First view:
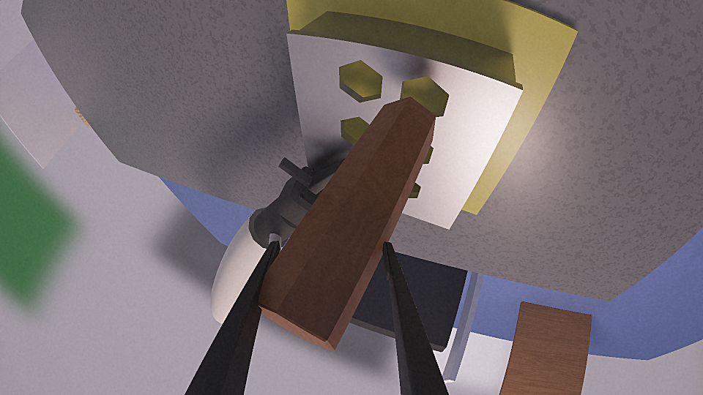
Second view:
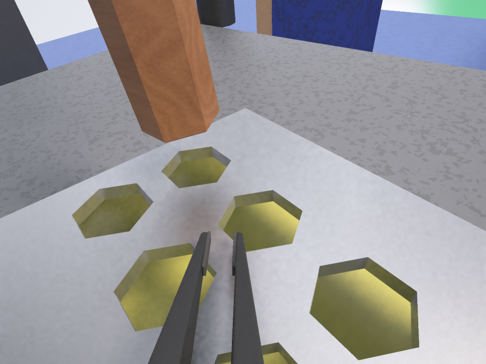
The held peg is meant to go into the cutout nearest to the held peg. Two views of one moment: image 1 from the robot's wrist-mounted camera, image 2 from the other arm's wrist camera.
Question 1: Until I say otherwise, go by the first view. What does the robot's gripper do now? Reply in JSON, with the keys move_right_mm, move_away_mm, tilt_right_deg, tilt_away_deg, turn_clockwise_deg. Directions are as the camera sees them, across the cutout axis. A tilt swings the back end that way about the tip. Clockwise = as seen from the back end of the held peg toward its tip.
{"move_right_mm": 2.7, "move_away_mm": -0.9, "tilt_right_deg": 3, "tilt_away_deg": 4, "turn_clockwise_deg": 7}
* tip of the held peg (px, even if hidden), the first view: (409, 122)
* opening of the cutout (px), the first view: (423, 99)
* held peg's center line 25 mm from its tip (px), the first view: (396, 145)
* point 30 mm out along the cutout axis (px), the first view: (412, 125)
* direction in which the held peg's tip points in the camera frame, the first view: [0.43, -0.71, 0.56]
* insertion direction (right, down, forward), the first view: [0.39, -0.77, 0.51]
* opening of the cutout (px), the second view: (196, 165)
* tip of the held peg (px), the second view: (181, 122)
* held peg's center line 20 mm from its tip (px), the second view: (168, 80)
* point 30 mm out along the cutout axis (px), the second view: (185, 114)
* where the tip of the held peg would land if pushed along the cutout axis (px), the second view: (192, 168)
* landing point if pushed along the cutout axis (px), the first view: (419, 98)
